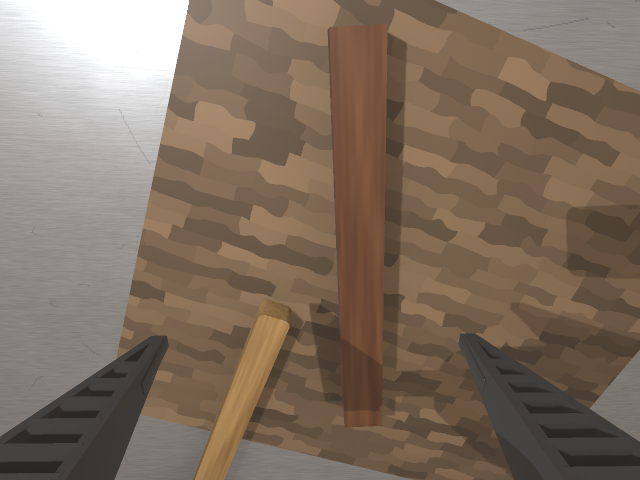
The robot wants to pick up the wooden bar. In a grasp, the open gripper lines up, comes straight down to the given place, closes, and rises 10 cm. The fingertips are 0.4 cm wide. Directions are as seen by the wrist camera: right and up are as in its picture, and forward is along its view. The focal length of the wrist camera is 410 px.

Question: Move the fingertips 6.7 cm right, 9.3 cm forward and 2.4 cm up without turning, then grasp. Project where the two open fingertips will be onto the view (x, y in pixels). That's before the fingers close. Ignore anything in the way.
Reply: (353, 254) and (523, 254)

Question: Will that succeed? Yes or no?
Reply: No

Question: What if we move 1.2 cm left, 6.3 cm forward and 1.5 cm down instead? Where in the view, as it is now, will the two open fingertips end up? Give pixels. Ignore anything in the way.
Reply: (192, 339) and (388, 338)

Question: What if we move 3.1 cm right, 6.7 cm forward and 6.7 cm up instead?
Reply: (284, 168) and (476, 167)

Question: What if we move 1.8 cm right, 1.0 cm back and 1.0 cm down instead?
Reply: (215, 384) and (530, 381)

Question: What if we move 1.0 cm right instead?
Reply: (199, 340) and (490, 338)
